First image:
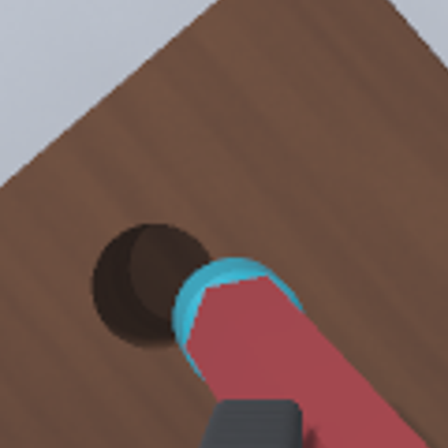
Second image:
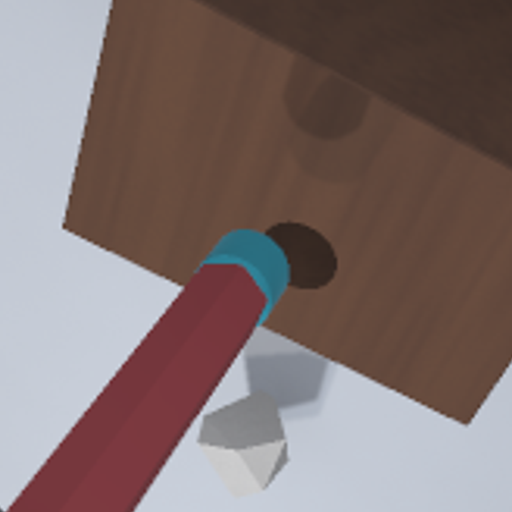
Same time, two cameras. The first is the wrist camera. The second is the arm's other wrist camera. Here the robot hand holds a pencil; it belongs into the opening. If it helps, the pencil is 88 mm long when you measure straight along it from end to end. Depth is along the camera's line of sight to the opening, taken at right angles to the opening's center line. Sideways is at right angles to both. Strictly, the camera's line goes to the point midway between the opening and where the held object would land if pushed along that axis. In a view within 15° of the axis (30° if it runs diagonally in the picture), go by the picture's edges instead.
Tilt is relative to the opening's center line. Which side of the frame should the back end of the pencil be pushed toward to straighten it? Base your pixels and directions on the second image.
Right
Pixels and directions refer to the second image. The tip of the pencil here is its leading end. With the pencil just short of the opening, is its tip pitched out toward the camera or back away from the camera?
Back away from the camera
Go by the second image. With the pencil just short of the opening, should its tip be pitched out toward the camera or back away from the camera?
Out toward the camera
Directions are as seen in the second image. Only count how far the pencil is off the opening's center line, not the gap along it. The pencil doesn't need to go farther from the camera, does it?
Yes, it does.
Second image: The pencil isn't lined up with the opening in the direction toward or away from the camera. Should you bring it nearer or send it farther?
Farther
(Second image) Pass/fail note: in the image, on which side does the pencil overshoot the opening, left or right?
Left
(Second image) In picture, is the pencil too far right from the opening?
No
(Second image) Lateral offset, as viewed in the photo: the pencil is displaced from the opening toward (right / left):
Left
